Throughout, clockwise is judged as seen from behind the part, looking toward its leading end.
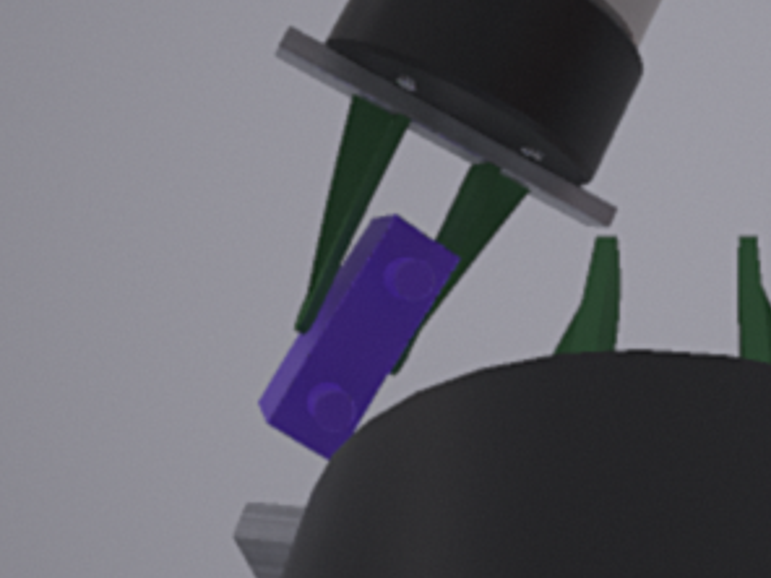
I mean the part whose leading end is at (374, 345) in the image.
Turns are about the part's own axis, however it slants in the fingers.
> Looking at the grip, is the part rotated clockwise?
no
